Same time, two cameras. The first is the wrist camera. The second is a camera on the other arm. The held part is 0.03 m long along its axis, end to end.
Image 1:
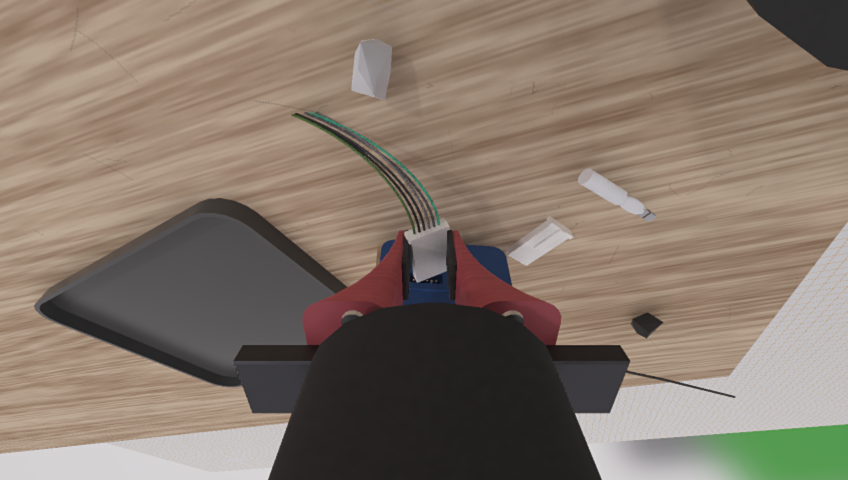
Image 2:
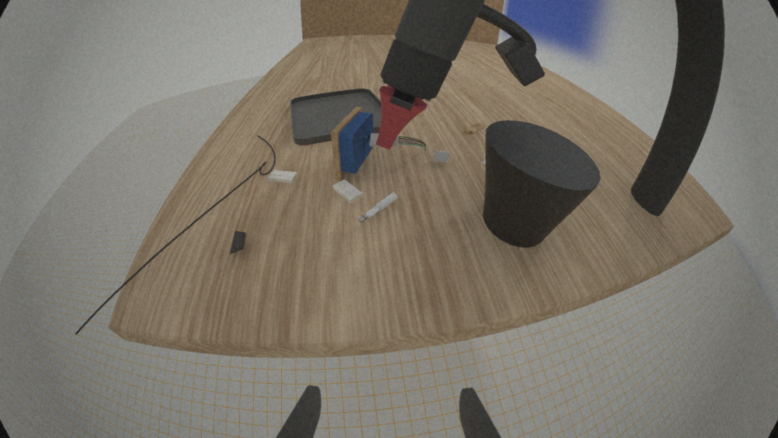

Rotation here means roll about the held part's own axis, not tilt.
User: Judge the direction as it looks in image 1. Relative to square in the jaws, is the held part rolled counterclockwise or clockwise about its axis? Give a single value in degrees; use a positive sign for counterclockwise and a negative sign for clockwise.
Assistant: 23
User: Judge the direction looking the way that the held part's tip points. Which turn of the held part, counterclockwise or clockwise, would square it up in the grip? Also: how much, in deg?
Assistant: Clockwise, 23 degrees
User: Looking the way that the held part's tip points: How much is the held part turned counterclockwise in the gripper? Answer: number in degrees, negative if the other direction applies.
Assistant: 23
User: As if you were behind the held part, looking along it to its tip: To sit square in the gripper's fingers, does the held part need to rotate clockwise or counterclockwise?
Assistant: Clockwise
